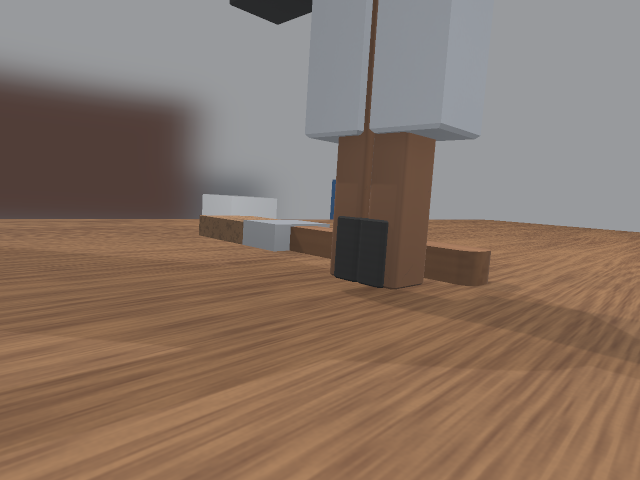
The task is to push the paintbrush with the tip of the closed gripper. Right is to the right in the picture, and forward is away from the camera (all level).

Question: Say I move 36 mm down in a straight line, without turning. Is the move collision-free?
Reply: No.
